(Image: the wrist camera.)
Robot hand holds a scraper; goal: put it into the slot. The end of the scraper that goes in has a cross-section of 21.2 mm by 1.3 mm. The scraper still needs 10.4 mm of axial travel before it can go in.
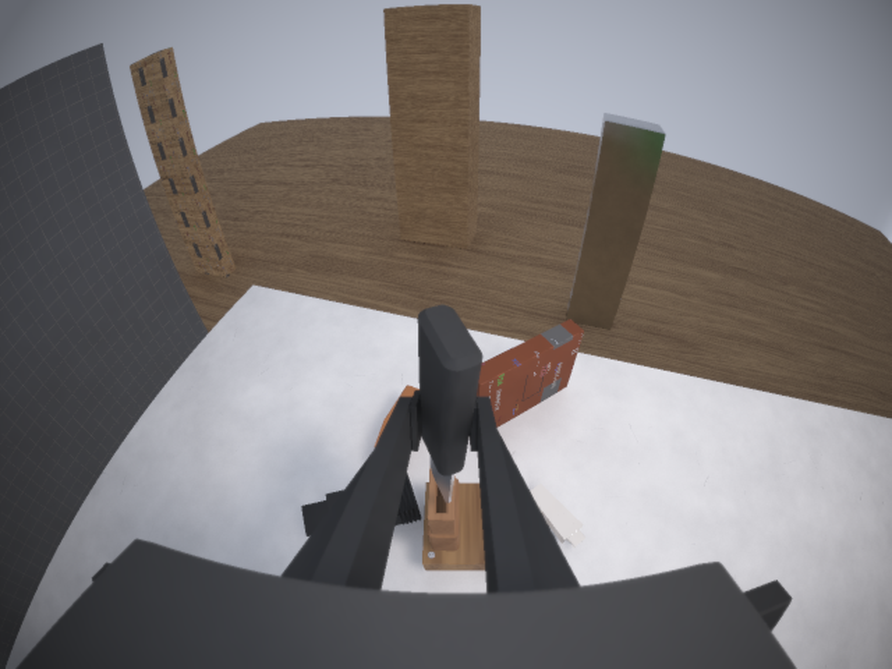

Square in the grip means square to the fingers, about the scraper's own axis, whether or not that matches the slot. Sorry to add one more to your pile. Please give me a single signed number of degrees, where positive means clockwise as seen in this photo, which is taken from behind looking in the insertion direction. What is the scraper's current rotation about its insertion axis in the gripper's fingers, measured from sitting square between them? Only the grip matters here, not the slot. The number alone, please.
-25
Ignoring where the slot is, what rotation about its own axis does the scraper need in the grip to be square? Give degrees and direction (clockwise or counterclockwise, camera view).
25° clockwise
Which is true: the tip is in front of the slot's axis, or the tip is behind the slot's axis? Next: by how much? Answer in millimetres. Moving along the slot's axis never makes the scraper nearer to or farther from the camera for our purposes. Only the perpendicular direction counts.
In front, 3.9 mm
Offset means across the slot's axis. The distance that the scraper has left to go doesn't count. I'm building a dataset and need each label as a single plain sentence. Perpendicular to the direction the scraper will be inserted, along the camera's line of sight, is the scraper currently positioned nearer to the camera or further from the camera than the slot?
It is positioned nearer to the camera.
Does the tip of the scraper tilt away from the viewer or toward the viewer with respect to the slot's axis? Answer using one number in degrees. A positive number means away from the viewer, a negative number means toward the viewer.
2
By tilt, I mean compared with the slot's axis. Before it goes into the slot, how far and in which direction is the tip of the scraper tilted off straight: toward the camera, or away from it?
2° away from the camera
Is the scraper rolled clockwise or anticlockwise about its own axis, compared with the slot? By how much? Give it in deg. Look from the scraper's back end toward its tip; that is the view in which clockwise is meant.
Anticlockwise, 25 deg
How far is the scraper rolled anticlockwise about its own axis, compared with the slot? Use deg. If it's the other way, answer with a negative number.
25
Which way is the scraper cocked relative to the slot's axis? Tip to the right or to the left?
Left
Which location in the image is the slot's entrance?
[441, 489]
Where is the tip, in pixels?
[439, 488]
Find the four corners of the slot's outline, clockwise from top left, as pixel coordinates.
[437, 467], [446, 468], [446, 512], [435, 512]
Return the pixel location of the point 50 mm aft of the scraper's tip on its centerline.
[442, 440]
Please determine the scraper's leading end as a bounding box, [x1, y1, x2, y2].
[433, 475, 447, 502]
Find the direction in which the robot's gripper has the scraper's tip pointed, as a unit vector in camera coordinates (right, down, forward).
[-0.07, 0.69, 0.72]
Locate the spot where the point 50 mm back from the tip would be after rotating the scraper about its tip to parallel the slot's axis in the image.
[433, 436]
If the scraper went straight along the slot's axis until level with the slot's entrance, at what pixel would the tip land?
[440, 496]
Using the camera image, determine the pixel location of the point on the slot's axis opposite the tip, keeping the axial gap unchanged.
[440, 481]
